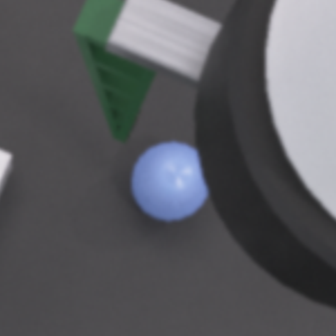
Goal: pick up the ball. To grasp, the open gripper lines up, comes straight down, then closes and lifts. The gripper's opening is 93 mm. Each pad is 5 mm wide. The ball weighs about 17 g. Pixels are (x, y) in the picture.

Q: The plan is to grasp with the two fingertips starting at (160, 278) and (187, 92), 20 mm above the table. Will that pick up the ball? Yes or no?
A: Yes
